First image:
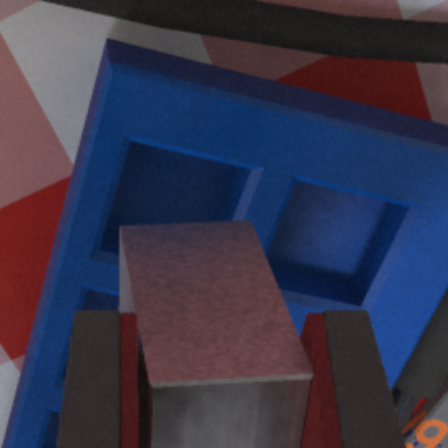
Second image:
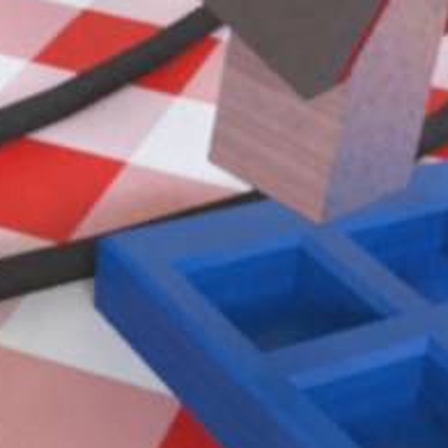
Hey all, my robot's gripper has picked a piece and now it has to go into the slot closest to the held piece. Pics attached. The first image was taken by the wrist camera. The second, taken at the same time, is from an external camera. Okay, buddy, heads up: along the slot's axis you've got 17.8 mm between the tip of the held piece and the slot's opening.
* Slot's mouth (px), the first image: [173, 214]
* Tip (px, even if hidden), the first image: [181, 277]
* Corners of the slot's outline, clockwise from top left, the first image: [131, 144], [252, 173], [212, 278], [99, 254]
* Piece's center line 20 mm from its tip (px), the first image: [203, 358]
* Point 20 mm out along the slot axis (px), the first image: [185, 278]
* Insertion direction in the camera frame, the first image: [-0.04, -0.60, 0.80]
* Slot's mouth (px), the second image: [283, 287]
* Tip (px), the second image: [306, 175]
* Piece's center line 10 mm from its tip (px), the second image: [321, 107]
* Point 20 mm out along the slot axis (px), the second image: [303, 157]
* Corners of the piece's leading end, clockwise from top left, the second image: [210, 163], [296, 132], [402, 188], [317, 224]
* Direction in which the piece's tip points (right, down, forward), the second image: [-0.14, 0.93, 0.34]
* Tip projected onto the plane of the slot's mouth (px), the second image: [289, 292]
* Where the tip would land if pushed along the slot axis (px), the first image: [171, 221]

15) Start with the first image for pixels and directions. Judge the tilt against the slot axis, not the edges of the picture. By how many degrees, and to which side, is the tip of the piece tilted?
2.8° to the left

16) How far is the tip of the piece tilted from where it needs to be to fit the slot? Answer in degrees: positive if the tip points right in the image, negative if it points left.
-2.8°

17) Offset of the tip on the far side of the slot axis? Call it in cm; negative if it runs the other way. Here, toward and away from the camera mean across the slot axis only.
0.1

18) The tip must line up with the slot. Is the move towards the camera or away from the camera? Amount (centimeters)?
0.1 cm towards

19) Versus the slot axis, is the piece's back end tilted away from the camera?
Yes

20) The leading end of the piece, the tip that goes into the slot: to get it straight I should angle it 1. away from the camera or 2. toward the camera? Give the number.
1

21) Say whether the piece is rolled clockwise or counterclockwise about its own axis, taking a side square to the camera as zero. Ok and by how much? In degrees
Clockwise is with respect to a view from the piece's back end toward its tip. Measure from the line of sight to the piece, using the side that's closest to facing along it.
15.4 degrees clockwise

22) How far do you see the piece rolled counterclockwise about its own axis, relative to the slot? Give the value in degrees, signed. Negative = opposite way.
14.8

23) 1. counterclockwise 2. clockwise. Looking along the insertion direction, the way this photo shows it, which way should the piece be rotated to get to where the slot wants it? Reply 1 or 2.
2
